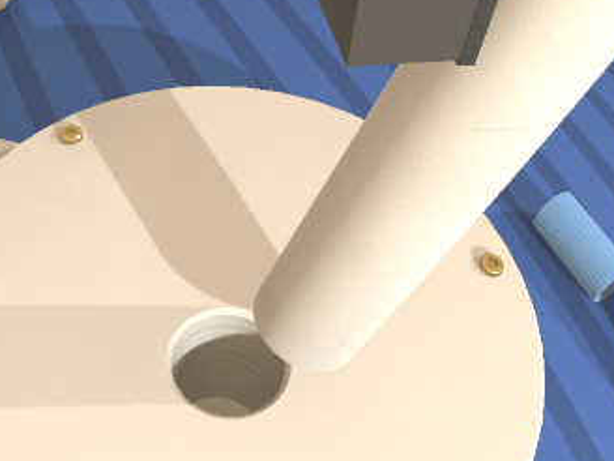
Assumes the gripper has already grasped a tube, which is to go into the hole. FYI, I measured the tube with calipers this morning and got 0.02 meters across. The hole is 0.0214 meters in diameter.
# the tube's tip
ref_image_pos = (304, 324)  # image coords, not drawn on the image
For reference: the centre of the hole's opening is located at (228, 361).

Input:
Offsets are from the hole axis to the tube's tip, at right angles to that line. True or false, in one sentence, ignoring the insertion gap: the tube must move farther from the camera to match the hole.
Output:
False, it must not move farther from the camera.
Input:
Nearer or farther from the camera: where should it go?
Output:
nearer
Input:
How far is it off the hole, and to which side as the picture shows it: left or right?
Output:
11.7 mm to the right
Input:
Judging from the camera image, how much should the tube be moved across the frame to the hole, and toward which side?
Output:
11.7 mm toward the left
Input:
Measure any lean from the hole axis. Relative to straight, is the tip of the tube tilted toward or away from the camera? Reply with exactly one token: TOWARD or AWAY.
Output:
TOWARD
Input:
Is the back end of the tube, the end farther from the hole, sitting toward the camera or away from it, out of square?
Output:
Away from it
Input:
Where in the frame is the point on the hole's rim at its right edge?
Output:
(285, 374)
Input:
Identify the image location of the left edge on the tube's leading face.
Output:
(257, 305)
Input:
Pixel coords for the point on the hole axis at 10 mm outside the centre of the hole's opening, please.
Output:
(232, 333)
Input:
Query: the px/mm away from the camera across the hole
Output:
4.8
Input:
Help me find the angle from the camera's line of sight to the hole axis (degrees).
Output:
28°
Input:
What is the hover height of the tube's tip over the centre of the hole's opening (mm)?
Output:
10.2 mm
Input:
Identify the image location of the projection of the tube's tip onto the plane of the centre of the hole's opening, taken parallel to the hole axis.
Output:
(295, 352)
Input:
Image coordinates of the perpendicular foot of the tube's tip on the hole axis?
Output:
(233, 333)
